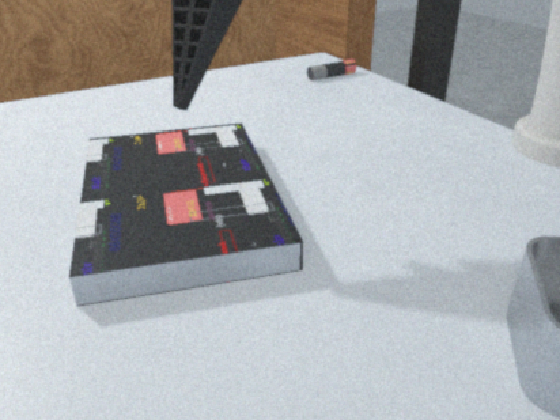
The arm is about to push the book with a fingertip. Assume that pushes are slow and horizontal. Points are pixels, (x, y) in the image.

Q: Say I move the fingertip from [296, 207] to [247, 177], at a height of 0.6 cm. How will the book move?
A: It slides, and turns counterclockwise by about 10° (seen from above).
